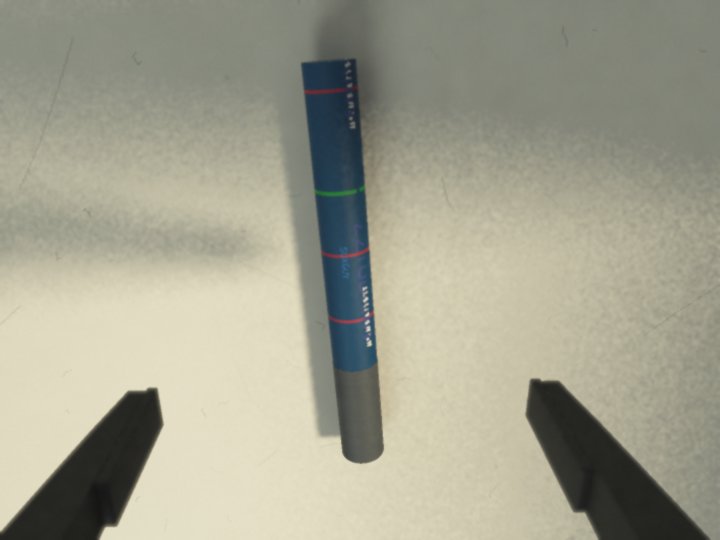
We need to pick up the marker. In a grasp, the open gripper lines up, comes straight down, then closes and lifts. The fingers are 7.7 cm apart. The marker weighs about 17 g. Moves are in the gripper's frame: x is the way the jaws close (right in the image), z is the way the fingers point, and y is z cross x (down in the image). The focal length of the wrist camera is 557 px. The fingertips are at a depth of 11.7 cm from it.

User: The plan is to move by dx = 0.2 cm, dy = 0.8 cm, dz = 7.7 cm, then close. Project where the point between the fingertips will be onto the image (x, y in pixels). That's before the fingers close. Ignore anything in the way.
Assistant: (349, 286)

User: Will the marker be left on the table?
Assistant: No.

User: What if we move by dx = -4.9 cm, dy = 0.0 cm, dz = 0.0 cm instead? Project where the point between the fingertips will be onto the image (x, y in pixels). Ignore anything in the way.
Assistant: (108, 406)

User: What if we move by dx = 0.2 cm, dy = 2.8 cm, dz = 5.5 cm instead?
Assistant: (352, 370)
